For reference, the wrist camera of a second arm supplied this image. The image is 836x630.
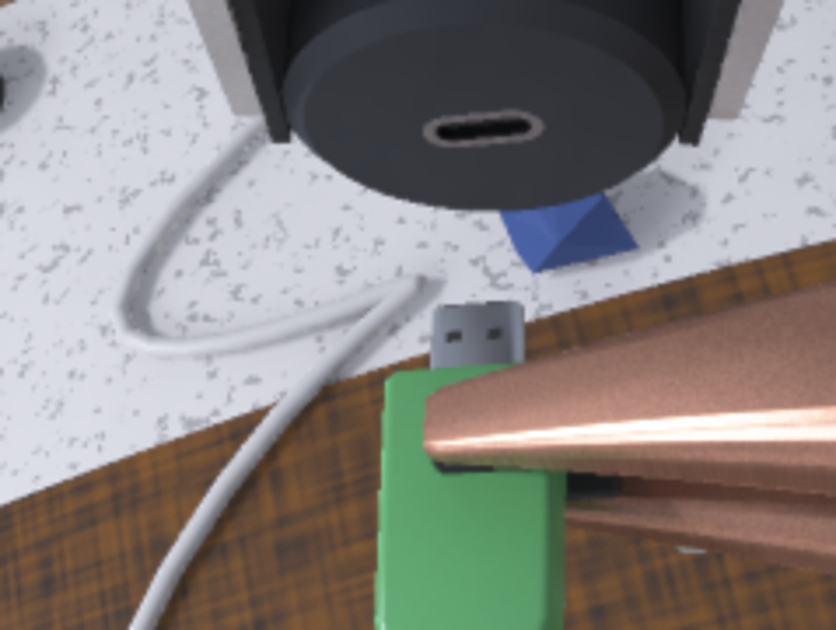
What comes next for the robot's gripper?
It's lined up and straight, so slide it straight in.

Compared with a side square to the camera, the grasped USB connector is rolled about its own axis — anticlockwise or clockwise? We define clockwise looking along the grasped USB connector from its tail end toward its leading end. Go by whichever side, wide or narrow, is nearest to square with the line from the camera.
anticlockwise

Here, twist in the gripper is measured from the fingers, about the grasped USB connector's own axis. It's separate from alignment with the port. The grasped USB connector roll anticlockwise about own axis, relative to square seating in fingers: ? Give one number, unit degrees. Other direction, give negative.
0

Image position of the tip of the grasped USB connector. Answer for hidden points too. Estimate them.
[478, 307]

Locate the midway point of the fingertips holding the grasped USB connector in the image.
[447, 453]

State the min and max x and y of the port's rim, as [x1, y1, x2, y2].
[434, 116, 531, 141]

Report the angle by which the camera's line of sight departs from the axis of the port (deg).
57

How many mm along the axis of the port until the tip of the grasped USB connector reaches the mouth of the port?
19.2 mm

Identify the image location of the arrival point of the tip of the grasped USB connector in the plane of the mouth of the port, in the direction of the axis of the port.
[483, 129]

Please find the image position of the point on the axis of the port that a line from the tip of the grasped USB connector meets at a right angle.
[478, 307]
